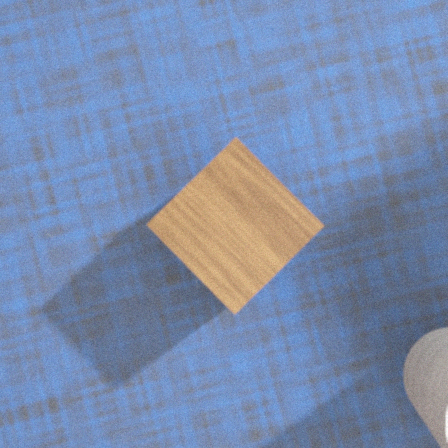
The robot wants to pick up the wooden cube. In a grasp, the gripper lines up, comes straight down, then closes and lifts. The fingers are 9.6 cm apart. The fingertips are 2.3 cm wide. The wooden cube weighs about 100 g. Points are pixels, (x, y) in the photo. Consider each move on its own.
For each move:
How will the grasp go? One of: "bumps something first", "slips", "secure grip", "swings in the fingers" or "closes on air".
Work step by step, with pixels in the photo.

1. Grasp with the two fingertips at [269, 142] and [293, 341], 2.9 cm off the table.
Way in: clear.
The fingers overlap it by 2.6 cm from their tips.
They meet a corner or a slope.
That's too steep for friction to hold.
Answer: slips

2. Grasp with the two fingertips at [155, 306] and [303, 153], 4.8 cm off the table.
Way in: clear.
The fingers overlap it by 0.7 cm from their tips.
Width at the pads: 5.4 cm
Once gripped, the pads press on it head-on.
Weight: about 100 g
Center of mass: [234, 227], 0.1 cm horizontally from the middle of where it's gripped
The pads can hold that.
Answer: secure grip

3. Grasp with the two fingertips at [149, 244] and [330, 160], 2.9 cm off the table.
Way in: clear.
The fingers overlap it by 2.6 cm from their tips.
Width at the pads: 6.1 cm
Once gripped, the pads press on it about 5° from head-on.
Weight: about 100 g
Center of mass: [234, 227], 1.1 cm horizontally from the middle of where it's gripped
The pads can hold that.
Answer: secure grip
